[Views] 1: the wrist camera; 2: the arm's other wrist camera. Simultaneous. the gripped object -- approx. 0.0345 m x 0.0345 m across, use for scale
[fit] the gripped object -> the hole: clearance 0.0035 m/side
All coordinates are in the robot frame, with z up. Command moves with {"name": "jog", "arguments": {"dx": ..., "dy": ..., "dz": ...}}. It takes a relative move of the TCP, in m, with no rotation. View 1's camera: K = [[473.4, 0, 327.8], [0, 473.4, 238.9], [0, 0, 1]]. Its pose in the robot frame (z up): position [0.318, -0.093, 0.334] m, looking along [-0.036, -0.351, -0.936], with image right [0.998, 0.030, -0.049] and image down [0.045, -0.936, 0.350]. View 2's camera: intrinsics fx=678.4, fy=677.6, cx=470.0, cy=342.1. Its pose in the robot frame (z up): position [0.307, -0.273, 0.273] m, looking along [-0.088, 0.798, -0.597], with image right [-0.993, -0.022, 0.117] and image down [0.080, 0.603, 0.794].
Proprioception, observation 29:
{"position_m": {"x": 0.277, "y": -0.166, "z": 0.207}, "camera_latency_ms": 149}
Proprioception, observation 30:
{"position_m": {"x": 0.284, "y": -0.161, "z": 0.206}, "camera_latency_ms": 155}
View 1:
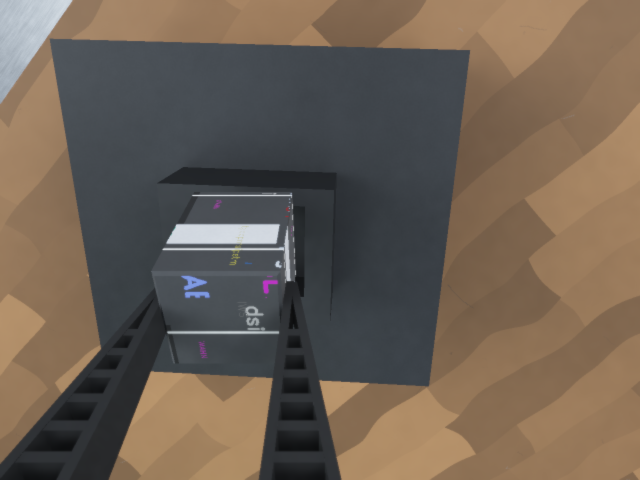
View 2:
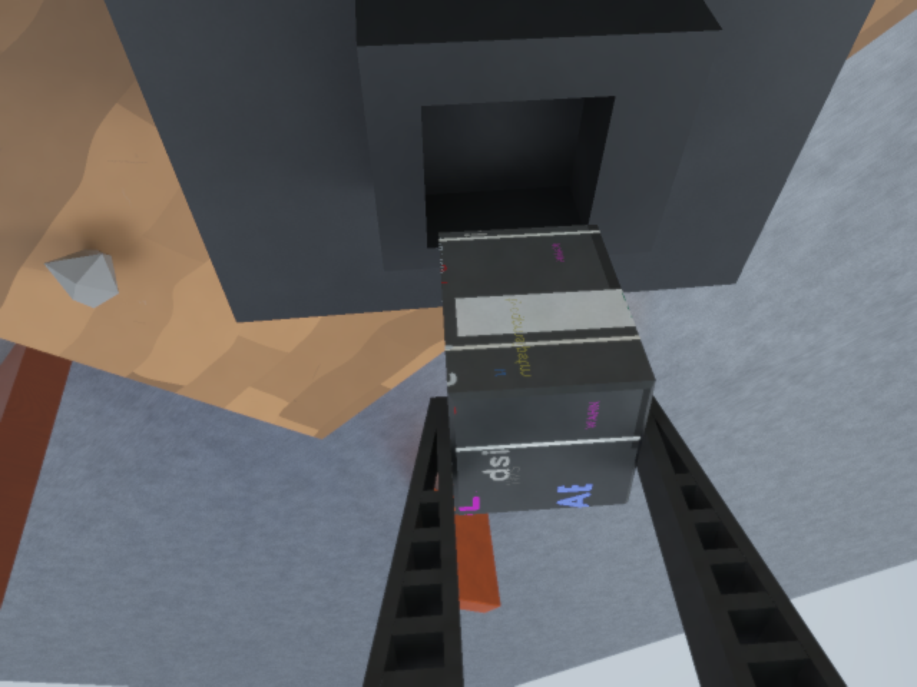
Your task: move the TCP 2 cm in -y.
{"name": "jog", "arguments": {"dx": 0.000, "dy": -0.020, "dz": 0.000}}

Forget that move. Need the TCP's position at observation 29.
{"x": 0.277, "y": -0.166, "z": 0.207}
